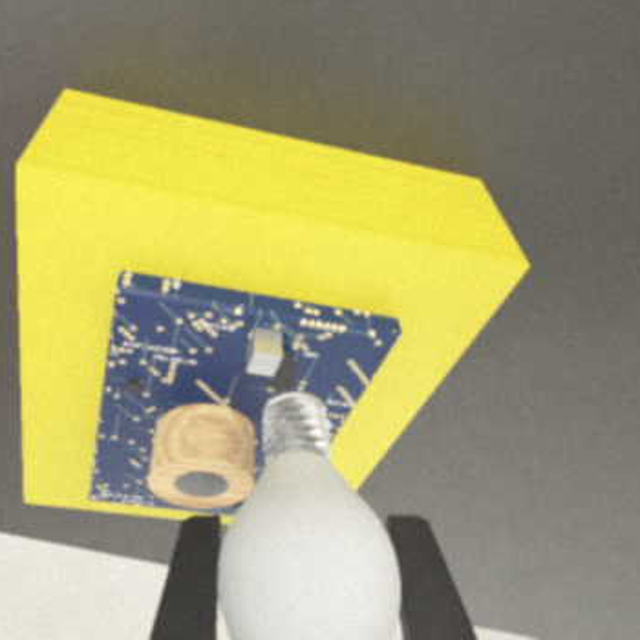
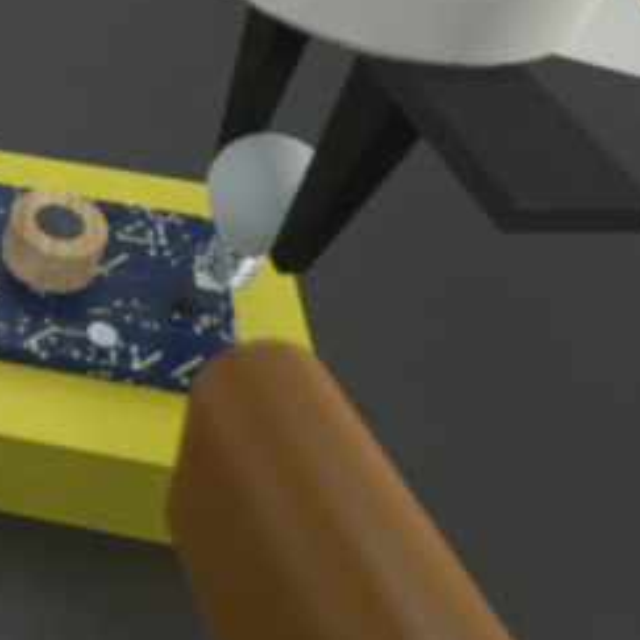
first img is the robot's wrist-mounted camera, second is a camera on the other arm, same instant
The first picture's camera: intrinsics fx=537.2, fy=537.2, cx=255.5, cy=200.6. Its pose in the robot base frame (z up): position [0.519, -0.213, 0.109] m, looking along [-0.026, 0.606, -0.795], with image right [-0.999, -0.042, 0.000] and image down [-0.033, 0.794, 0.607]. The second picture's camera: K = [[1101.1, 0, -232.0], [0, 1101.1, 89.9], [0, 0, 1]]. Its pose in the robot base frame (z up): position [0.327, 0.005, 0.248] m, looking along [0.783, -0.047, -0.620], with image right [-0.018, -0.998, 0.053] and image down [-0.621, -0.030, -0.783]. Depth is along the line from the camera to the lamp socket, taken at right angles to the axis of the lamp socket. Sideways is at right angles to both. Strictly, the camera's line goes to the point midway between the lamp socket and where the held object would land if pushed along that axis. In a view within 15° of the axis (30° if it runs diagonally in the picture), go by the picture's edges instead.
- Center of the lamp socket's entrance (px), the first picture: (201, 484)
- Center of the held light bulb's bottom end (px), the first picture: (293, 409)
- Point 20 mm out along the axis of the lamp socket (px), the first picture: (193, 585)
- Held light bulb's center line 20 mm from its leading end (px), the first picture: (303, 522)
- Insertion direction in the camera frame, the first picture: [0.00, -0.61, 0.79]
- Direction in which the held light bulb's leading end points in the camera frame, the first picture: [-0.02, -0.58, 0.82]
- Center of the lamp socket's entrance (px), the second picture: (59, 221)
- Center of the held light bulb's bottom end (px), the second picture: (226, 271)
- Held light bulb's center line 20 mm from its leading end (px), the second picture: (256, 214)
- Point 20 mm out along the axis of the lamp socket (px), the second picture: (77, 164)
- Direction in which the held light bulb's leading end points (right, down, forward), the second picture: [-0.09, 0.77, 0.63]
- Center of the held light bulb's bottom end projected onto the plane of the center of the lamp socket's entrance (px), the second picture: (222, 279)
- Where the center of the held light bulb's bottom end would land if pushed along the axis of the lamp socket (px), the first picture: (292, 396)

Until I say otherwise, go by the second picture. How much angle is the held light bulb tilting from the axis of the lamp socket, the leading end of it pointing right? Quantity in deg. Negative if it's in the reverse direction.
-2
